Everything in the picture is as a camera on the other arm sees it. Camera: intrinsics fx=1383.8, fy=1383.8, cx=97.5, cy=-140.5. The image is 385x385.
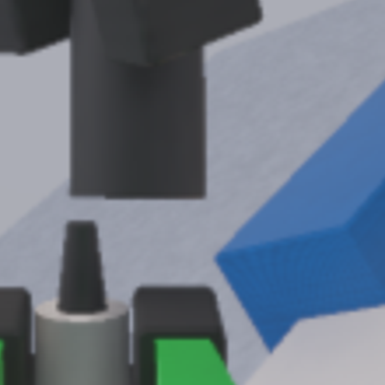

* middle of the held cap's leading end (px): (137, 198)
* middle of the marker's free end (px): (81, 223)
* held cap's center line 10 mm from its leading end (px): (137, 107)
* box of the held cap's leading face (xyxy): [69, 198, 206, 199]
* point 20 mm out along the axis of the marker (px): (78, 40)
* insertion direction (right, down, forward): [0.01, 1.00, -0.06]
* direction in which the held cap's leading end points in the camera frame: [-0.01, 0.97, -0.24]
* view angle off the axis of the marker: 78.8°
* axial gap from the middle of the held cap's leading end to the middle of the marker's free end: 2.4 mm
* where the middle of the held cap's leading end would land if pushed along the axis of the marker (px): (138, 220)
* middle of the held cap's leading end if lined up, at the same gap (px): (80, 200)
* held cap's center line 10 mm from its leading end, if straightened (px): (136, 107)
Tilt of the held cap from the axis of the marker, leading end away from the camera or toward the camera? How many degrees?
toward, 10.2°
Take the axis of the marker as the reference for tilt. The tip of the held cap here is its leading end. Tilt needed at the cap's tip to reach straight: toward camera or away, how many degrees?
Away, 10.2°
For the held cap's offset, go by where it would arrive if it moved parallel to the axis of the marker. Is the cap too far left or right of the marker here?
right
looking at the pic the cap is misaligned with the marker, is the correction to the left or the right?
to the left
